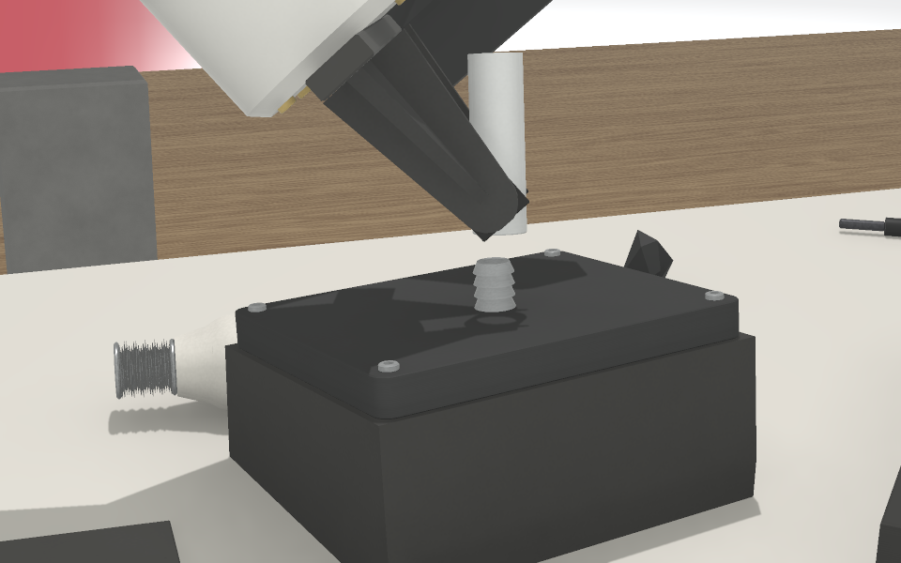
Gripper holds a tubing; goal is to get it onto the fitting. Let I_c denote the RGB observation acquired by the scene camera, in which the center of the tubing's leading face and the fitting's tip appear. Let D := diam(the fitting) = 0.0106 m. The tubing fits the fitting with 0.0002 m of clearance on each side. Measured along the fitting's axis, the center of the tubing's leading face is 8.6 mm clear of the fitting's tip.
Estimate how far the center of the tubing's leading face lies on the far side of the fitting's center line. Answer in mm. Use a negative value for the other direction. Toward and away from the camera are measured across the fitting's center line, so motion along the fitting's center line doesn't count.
-7.5
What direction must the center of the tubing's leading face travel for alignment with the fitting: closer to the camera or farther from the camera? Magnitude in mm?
7.5 mm farther
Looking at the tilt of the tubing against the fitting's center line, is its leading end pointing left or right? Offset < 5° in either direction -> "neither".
neither
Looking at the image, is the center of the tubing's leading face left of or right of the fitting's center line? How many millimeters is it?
2.1 mm right
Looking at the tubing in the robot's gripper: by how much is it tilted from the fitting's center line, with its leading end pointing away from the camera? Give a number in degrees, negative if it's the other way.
-6
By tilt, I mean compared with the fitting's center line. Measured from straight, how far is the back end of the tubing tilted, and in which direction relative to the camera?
6°, away from the camera
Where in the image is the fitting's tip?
(493,260)
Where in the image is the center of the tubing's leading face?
(499,233)
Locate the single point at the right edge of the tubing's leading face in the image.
(527,232)
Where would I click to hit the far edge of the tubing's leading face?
(499,230)
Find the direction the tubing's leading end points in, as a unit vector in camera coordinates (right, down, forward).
[0.03, 0.99, 0.12]
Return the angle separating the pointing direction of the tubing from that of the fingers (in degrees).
41
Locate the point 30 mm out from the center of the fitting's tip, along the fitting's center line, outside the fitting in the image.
(487,143)
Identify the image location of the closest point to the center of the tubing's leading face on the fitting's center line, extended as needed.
(491,227)
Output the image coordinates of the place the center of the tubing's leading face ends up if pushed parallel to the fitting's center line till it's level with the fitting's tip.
(501,266)
